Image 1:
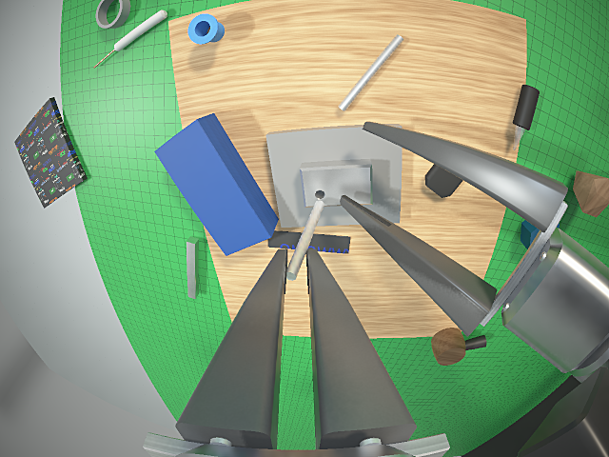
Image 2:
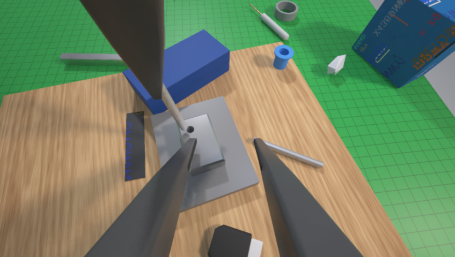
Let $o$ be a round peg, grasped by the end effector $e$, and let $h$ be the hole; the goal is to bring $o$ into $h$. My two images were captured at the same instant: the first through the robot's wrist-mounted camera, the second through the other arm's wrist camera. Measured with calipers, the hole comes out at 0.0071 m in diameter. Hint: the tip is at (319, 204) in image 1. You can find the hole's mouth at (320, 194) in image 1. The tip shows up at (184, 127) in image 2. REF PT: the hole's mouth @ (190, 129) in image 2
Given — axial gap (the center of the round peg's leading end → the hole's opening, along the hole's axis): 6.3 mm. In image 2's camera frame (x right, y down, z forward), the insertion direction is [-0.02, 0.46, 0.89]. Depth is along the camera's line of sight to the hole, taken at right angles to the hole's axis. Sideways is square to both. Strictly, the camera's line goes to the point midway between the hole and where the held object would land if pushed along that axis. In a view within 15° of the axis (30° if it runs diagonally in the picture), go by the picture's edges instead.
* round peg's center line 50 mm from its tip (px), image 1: (301, 248)
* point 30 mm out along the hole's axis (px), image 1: (317, 212)
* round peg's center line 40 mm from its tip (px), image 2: (166, 98)
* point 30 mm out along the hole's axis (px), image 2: (185, 112)
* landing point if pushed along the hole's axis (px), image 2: (185, 130)
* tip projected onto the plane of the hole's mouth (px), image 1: (320, 200)
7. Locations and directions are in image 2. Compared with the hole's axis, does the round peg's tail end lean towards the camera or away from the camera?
away
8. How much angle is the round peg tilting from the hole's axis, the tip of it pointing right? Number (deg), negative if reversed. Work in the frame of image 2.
7
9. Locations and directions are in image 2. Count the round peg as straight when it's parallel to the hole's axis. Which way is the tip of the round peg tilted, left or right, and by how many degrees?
Right, 7 degrees
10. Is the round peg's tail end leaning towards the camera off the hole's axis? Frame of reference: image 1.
no
